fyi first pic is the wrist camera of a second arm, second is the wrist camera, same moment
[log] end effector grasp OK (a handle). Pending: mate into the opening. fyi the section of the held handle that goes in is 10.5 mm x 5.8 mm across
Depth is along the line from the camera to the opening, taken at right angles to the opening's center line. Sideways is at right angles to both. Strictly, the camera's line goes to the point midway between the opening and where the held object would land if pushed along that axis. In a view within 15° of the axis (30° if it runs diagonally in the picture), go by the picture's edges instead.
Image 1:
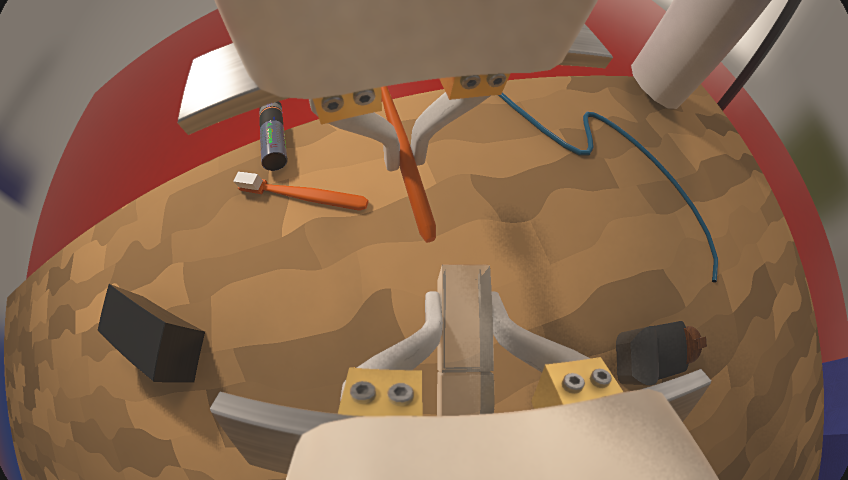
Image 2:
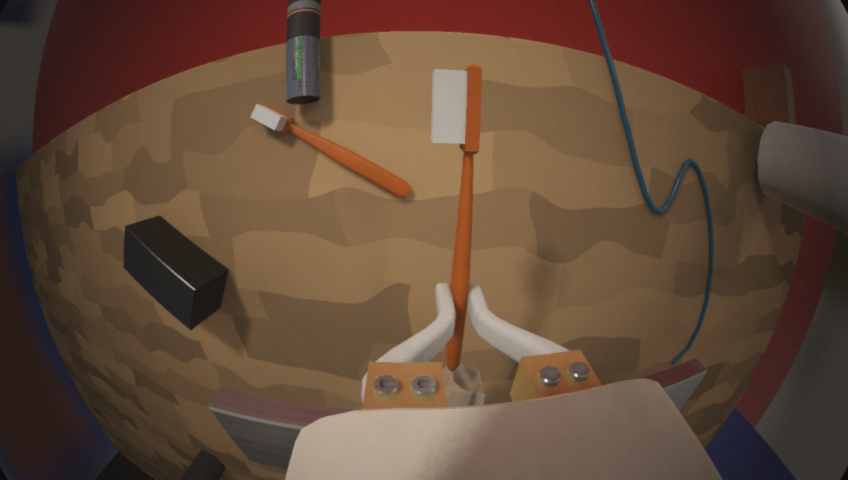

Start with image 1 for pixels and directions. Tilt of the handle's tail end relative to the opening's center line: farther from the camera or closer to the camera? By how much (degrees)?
Closer, 9°
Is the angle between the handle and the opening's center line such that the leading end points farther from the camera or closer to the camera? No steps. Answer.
Farther
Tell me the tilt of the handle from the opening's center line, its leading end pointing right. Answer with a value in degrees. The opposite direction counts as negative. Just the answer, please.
16
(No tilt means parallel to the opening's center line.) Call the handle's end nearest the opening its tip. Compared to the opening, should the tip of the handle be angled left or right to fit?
Left.
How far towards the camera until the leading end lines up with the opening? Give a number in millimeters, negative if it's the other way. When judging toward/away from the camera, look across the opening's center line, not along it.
-8
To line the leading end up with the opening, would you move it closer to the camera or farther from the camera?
Farther
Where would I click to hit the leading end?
(430, 239)
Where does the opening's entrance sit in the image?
(461, 272)
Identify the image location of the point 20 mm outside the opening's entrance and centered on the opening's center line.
(459, 224)
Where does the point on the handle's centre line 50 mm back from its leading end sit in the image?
(396, 129)
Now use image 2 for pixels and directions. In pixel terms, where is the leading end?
(451, 365)
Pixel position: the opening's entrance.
(466, 377)
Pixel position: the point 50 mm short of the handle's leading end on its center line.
(461, 261)
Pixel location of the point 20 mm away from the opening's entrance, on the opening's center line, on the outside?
(483, 345)
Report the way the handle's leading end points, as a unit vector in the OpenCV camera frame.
[-0.02, 0.92, 0.38]
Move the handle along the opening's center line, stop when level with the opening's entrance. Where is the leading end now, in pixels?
(443, 382)
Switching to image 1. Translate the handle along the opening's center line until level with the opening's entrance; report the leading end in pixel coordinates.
(430, 267)
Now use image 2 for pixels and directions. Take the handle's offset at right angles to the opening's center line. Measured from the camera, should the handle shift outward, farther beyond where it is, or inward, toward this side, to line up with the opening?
Outward
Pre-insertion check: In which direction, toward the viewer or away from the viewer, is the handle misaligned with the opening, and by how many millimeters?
Toward the viewer, 11 mm
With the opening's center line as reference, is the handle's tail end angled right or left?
Left
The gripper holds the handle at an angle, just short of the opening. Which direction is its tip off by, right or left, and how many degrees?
Right, 13 degrees
